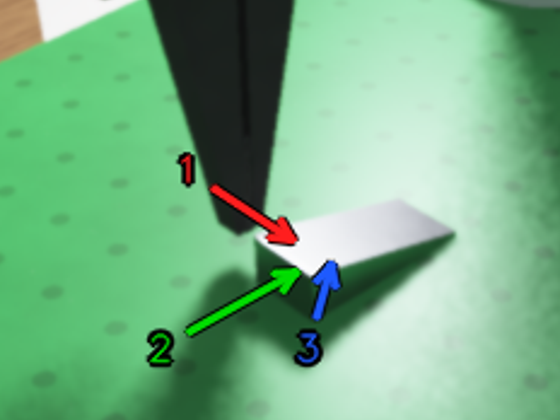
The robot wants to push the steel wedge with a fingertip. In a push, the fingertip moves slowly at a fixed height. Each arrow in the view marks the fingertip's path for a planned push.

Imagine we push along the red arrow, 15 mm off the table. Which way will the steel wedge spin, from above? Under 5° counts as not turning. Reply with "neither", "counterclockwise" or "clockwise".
counterclockwise
